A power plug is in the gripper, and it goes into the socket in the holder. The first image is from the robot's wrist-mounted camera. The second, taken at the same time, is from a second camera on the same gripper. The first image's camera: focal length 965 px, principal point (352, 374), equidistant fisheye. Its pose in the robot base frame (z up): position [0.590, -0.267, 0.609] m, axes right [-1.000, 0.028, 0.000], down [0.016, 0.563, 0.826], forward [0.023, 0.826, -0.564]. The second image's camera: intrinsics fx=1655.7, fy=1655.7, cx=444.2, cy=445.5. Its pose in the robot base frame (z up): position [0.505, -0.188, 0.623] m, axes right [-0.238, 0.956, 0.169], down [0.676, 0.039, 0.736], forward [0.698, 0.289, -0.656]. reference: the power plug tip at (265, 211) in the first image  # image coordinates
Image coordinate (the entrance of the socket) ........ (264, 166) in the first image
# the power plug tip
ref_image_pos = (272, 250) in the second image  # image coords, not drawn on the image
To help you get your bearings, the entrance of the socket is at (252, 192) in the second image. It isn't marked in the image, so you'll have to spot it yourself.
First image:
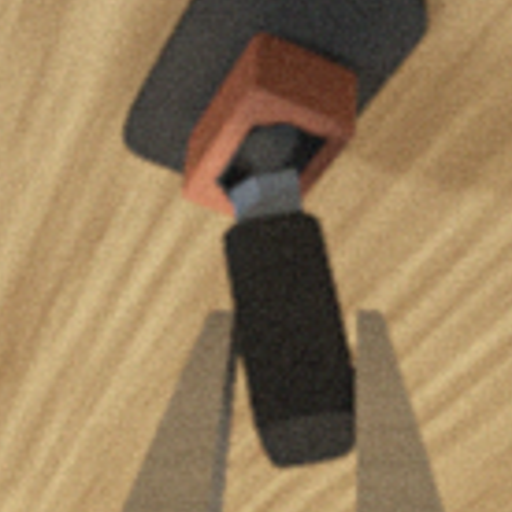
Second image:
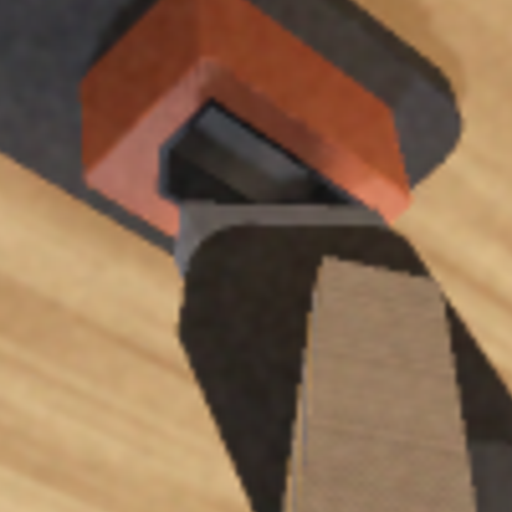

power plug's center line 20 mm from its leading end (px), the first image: (286, 318)
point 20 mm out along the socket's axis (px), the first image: (257, 257)
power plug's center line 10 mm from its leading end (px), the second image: (303, 305)
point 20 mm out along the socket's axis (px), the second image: (273, 331)
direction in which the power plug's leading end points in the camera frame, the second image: [-0.35, -0.59, 0.73]
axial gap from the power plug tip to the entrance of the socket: 9.3 mm
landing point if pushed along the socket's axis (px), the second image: (263, 188)
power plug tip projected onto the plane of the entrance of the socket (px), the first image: (269, 170)
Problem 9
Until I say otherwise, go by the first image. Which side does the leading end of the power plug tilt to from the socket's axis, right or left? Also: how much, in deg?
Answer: 12° left
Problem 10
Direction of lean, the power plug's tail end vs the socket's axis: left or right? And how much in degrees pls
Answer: 12° right
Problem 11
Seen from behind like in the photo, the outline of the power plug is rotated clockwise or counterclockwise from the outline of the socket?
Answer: counterclockwise
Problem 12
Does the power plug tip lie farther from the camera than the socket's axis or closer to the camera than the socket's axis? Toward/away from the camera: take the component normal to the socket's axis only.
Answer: farther
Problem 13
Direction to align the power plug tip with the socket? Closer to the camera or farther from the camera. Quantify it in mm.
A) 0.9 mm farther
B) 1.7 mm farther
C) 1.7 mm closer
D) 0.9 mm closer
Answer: D
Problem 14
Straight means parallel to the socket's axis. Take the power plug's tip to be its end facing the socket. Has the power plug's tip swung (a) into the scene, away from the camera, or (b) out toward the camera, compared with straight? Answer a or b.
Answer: b
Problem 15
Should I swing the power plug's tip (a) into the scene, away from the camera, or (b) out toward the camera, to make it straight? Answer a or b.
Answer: a
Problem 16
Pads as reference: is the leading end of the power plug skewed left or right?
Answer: left
